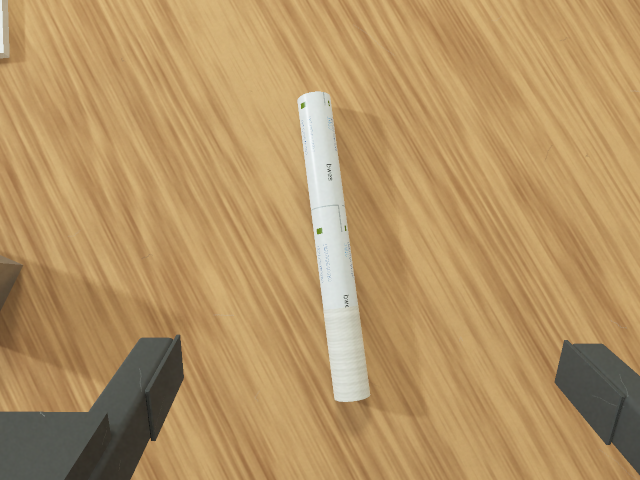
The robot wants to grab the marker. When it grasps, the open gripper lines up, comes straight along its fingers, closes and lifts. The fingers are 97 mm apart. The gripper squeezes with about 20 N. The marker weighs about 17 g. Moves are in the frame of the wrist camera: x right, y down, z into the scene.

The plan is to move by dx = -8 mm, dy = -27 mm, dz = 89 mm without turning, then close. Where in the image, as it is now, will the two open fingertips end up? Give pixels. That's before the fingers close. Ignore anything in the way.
[226, 245] and [436, 249]

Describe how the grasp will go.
It's held firmly, and lifts cleanly.
